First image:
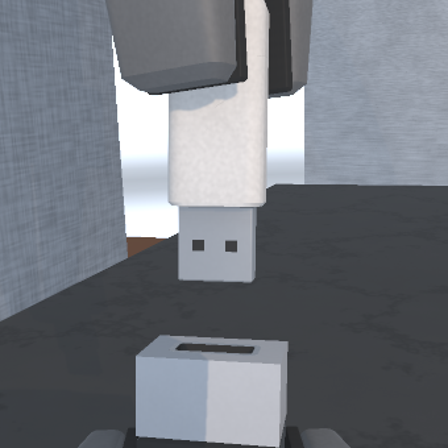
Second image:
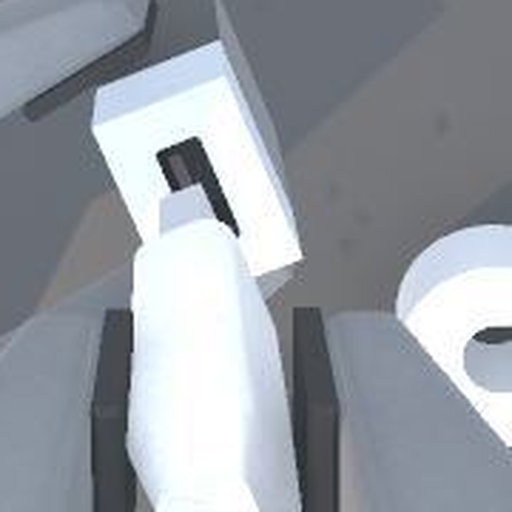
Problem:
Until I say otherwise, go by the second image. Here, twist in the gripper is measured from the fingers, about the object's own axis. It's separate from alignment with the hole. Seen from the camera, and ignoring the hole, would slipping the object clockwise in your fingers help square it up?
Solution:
Yes
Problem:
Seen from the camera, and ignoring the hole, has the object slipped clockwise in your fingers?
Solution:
No
